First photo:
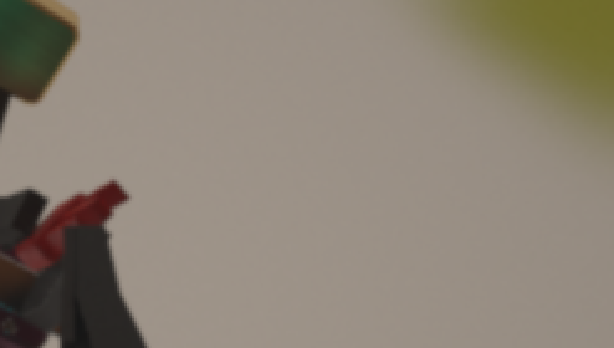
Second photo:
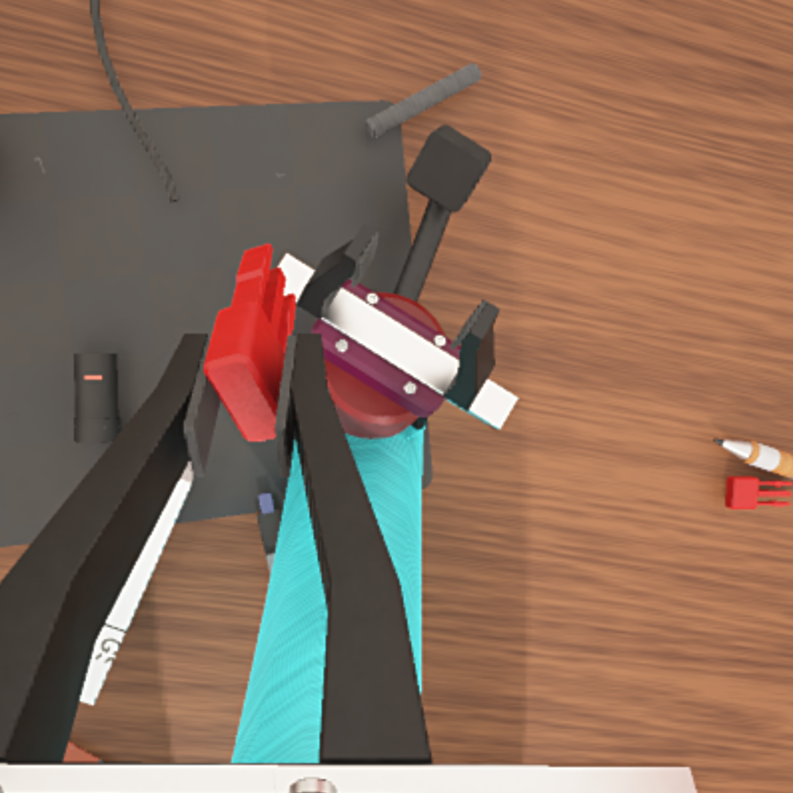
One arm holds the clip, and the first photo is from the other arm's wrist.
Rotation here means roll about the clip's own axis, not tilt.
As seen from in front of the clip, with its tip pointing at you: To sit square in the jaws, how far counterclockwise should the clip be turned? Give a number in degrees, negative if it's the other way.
19
